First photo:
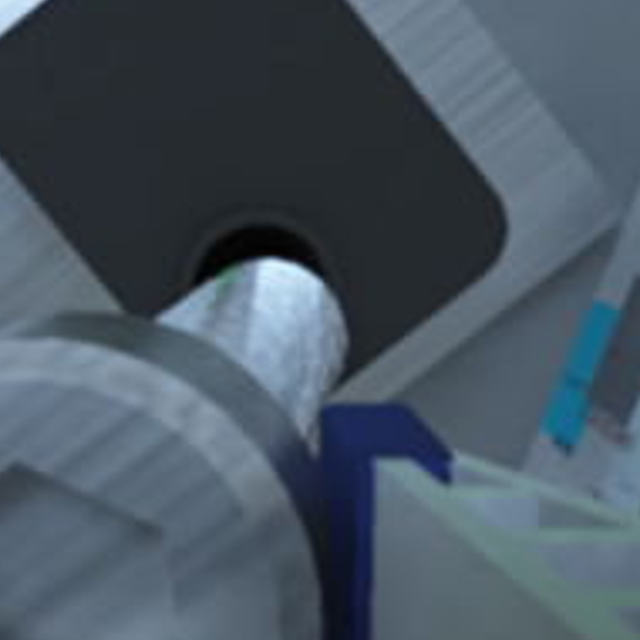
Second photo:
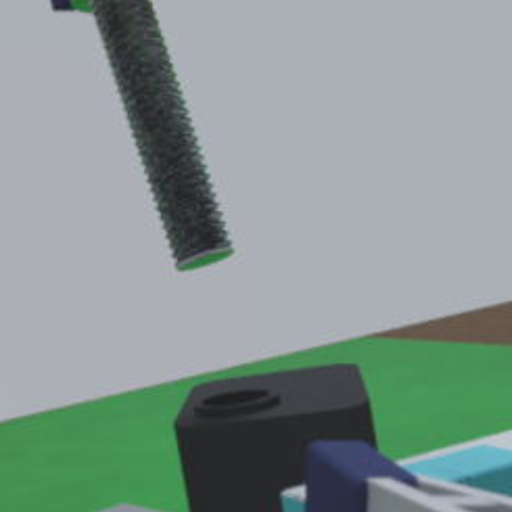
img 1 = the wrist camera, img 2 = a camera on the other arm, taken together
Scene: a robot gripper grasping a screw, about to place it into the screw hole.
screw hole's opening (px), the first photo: (260, 291)
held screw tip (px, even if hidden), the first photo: (269, 334)
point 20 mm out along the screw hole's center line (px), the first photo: (277, 315)
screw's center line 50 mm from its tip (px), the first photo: (208, 409)
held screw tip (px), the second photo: (205, 261)
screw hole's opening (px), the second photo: (235, 397)
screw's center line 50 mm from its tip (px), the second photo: (158, 117)
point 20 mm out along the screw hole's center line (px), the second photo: (224, 335)
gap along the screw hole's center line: 43.7 mm
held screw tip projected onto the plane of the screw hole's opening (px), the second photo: (229, 396)
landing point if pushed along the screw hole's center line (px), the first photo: (233, 279)
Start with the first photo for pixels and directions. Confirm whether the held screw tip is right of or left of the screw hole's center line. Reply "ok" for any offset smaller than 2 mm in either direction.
left
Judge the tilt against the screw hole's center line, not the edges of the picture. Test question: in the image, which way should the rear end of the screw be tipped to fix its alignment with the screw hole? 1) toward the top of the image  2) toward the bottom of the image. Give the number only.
2
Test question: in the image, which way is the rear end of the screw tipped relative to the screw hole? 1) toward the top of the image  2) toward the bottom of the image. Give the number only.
1
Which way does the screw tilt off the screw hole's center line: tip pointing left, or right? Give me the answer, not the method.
right
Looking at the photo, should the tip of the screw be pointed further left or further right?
It should be pointed further left.
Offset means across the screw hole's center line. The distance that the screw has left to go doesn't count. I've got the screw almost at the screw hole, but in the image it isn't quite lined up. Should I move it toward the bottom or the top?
bottom
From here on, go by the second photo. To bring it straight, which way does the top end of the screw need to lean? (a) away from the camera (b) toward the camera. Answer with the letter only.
b
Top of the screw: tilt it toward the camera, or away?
Toward
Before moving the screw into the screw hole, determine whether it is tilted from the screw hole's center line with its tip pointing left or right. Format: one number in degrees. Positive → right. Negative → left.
8
